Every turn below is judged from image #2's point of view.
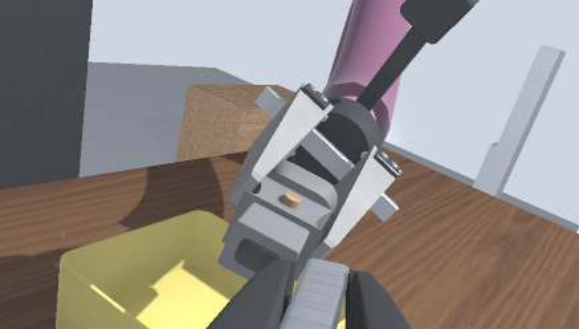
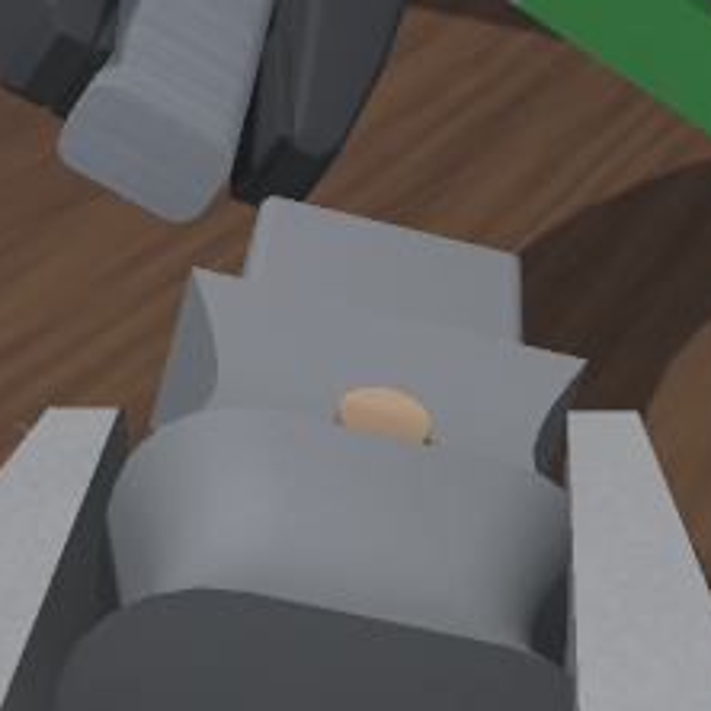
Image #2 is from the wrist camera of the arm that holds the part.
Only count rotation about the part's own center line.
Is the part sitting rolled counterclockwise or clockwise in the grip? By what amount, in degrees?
Clockwise, 15.8°
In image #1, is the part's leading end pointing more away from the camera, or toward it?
Toward
